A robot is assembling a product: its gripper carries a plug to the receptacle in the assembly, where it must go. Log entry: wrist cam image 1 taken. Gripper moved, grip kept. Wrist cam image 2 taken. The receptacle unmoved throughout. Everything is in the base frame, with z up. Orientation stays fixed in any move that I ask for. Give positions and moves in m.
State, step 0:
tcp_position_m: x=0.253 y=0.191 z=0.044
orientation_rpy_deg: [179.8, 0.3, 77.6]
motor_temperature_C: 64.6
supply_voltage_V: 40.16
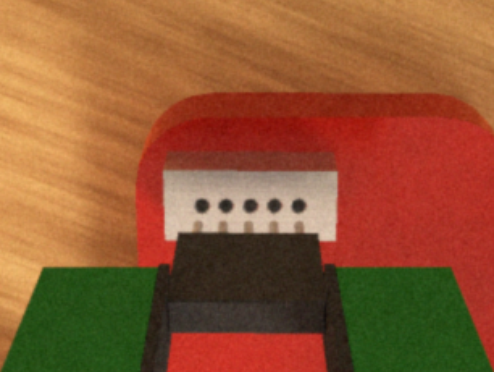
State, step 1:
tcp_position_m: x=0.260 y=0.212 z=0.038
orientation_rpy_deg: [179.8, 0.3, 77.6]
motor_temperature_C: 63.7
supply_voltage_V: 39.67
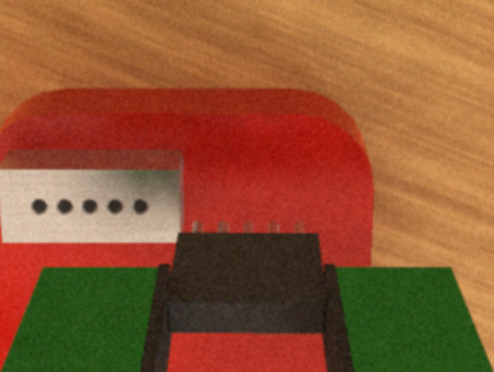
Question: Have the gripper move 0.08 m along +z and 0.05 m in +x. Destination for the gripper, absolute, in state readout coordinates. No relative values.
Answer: x=0.310 y=0.212 z=0.118
